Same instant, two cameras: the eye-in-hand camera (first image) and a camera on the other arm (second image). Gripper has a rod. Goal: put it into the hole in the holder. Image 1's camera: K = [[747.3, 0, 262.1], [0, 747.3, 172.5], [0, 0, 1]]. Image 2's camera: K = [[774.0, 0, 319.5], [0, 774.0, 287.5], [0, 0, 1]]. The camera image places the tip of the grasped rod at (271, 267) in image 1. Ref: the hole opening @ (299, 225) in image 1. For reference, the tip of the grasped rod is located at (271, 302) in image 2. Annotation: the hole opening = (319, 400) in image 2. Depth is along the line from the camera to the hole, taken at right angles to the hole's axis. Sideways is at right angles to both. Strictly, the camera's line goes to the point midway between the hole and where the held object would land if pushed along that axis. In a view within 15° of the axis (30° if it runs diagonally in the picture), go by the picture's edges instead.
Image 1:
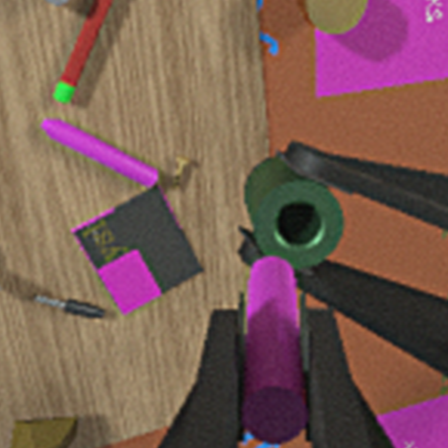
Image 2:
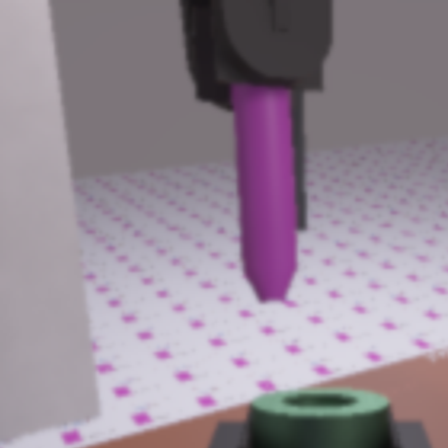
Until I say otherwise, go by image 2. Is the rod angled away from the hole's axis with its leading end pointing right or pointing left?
right

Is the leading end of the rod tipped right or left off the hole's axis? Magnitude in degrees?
right, 3 deg

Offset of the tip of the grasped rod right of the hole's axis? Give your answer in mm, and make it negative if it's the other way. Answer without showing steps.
-8.5

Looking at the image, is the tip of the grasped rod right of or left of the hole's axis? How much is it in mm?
left, 8.5 mm

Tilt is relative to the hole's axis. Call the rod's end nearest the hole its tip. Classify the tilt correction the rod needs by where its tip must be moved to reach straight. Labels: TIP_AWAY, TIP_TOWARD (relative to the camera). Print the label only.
TIP_AWAY

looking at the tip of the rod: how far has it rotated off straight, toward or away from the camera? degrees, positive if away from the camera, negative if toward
-6°

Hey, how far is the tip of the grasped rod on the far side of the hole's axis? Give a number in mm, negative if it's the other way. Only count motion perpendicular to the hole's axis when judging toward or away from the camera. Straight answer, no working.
6.5
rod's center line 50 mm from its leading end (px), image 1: (273, 372)
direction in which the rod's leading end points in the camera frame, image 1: [0.00, -0.24, 0.97]
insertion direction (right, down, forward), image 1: [-0.11, -0.23, 0.97]
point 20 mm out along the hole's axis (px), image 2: (319, 285)
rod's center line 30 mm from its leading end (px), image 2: (263, 138)
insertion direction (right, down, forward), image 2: [0.00, 1.00, 0.05]
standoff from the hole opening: 16.6 mm
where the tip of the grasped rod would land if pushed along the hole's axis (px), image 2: (272, 393)
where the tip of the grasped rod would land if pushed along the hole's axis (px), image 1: (264, 245)

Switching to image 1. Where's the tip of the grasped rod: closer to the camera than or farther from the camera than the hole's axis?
farther

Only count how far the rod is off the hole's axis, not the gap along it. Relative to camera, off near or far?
Far
